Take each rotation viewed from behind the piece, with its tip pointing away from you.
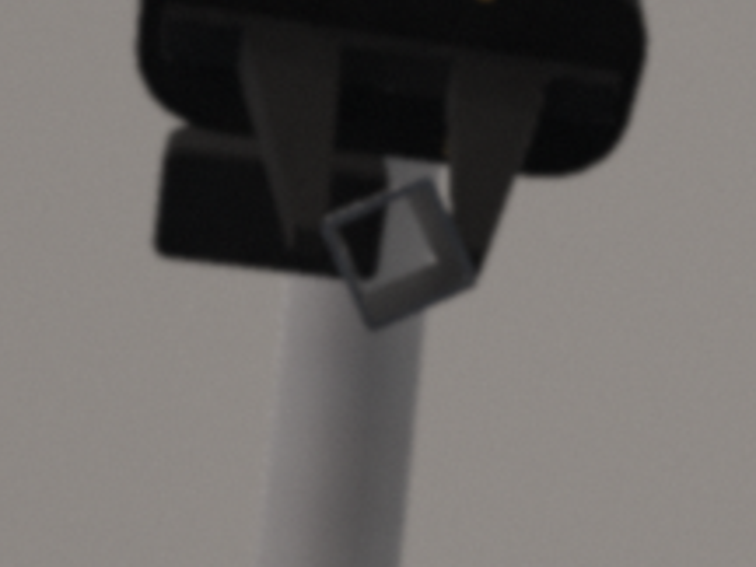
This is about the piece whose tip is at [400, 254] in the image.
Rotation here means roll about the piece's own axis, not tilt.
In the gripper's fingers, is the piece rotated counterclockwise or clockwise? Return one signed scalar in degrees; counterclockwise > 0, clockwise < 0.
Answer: -32

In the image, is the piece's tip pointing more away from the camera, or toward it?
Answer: Toward
